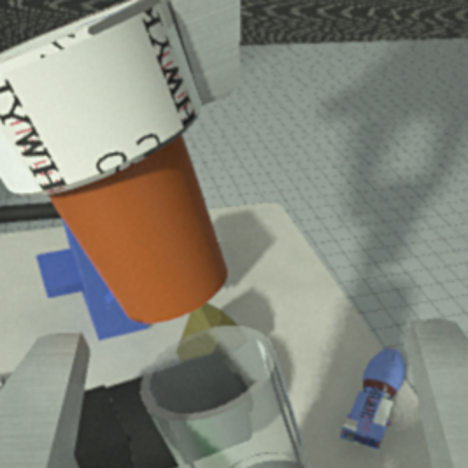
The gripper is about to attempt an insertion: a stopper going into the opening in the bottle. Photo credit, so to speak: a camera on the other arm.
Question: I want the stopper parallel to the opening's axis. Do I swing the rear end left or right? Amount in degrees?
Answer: Right, 3 degrees
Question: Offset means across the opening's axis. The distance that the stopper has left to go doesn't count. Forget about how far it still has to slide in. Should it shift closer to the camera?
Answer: Yes
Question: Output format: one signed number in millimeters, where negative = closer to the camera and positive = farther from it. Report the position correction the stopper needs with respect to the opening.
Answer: -8.7
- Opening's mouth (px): [206, 369]
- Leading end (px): [176, 288]
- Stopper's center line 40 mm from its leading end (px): [76, 84]
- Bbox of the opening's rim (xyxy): [149, 331, 265, 413]
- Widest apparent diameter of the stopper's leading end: 111 px
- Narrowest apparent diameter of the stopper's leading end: 51 px
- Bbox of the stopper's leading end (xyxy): [125, 257, 228, 323]
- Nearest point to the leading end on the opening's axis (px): [180, 308]
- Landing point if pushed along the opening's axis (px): [201, 347]
